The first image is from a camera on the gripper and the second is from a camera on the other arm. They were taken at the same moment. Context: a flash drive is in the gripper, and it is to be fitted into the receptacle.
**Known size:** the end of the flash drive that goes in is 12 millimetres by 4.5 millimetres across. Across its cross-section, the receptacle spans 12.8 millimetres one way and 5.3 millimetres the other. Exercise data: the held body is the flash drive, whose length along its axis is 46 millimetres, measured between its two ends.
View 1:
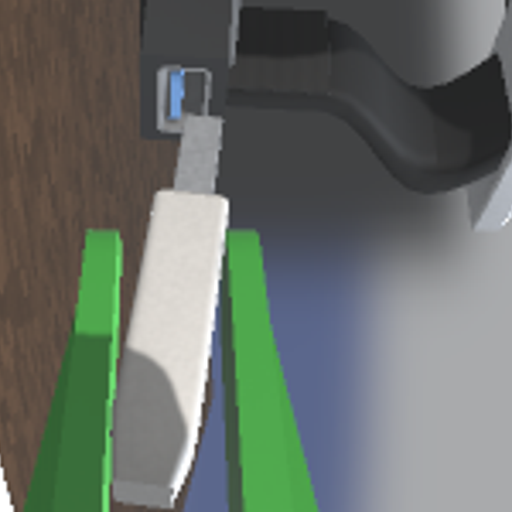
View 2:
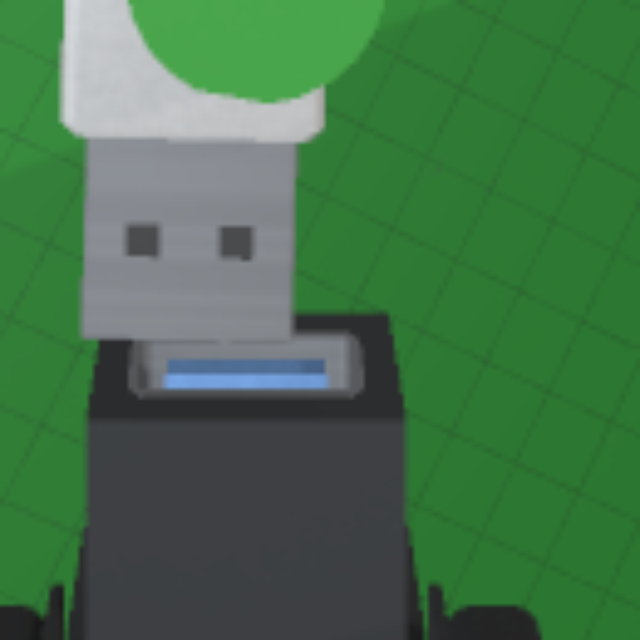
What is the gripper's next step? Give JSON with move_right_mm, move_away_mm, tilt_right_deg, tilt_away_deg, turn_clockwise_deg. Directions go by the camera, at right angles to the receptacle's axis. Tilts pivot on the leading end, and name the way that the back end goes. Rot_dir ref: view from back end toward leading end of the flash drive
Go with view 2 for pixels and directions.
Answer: {"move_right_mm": 3.4, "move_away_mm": 2.6, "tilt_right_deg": -2, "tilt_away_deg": -4, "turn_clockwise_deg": 0}

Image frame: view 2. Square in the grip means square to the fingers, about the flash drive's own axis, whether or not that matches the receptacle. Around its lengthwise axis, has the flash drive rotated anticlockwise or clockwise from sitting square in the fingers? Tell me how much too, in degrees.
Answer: 0°
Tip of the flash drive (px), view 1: (201, 143)
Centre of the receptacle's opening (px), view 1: (182, 101)
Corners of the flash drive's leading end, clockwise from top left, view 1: (185, 112), (223, 116), (216, 170), (182, 167)
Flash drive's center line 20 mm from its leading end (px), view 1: (180, 280)
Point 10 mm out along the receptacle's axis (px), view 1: (177, 167)
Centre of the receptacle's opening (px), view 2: (246, 363)
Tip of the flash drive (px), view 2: (187, 324)
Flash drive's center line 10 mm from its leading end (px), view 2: (192, 149)
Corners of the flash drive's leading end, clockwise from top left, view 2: (88, 302), (290, 308), (292, 347), (79, 341)
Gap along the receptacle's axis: 4 mm
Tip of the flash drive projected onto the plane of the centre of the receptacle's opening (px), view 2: (187, 391)
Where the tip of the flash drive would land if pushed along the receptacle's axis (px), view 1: (203, 118)

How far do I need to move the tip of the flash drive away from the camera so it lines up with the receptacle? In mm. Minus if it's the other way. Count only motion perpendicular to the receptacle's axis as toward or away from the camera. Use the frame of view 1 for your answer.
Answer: -3

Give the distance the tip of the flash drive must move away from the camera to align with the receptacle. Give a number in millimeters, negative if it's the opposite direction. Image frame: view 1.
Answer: -3
